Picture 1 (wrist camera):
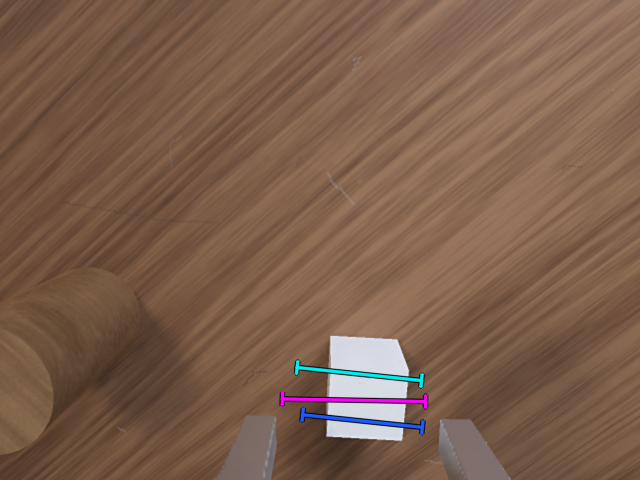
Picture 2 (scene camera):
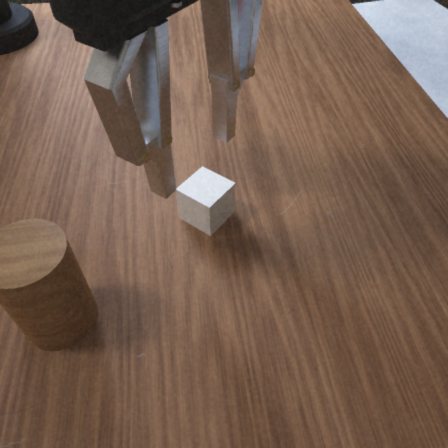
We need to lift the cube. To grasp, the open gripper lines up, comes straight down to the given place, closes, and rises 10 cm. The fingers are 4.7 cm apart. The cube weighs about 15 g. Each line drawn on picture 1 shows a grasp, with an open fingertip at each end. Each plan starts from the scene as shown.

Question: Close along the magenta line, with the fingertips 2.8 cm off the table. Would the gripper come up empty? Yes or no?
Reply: Yes

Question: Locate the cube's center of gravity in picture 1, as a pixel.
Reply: (364, 385)

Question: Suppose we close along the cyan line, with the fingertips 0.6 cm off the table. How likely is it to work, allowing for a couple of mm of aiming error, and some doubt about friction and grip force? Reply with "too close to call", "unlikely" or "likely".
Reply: likely
